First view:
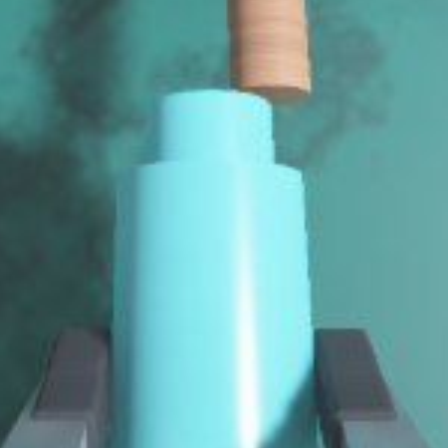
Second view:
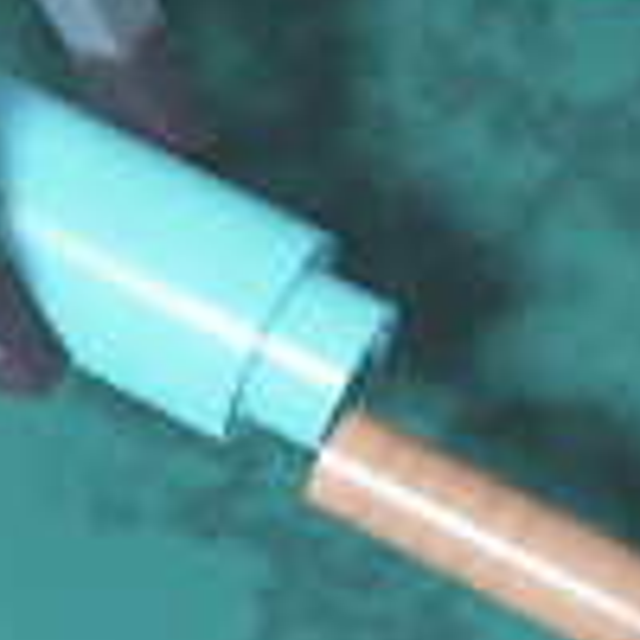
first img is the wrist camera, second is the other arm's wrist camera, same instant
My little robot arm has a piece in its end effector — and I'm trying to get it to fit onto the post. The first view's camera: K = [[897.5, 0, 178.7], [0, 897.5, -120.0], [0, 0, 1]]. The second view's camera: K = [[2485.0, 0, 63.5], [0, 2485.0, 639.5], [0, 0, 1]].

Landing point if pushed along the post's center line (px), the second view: (371, 387)
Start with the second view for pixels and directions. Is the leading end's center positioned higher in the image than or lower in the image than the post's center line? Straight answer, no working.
Higher
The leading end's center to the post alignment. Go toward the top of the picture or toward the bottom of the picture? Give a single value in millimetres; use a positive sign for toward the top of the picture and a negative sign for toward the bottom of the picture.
-8
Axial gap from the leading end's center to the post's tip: 1 mm
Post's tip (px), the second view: (331, 452)
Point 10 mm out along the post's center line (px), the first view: (273, 174)
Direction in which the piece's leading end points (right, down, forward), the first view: [0.00, -0.88, 0.48]
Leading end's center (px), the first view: (208, 106)
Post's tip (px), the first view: (270, 96)
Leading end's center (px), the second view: (359, 381)
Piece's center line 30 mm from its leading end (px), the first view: (212, 364)
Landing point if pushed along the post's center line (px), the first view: (208, 96)
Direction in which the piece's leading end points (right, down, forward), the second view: [0.86, 0.47, -0.20]
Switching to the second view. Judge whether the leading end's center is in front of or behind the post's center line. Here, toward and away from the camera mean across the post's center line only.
Behind
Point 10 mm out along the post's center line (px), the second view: (244, 406)
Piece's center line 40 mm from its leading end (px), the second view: (21, 207)
